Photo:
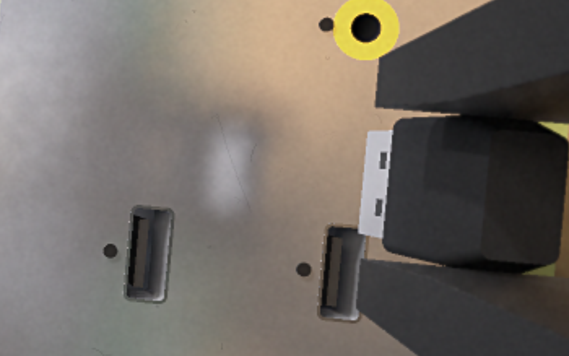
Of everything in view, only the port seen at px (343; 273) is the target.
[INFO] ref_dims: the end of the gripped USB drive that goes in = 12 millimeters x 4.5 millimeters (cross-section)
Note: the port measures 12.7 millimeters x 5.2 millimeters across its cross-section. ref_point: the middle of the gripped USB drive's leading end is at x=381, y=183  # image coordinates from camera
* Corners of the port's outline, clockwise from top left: x=328, y=225, x=366, y=229, x=358, y=320, x=319, y=316
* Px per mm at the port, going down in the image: 7.2
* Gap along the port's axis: 27.6 mm
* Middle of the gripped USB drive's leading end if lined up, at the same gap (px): x=428, y=299
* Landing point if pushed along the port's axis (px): x=304, y=177
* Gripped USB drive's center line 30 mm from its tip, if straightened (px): x=511, y=195
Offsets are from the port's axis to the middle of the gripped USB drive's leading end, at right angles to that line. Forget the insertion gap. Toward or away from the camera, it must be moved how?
Away from the camera
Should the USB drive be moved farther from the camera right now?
Yes
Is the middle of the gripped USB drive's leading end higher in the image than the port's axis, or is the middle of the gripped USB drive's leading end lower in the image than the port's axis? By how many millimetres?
Higher, 12.0 mm
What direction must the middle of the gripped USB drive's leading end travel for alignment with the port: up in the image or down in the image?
Down
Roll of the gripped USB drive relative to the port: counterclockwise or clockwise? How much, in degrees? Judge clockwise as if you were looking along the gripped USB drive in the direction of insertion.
0°
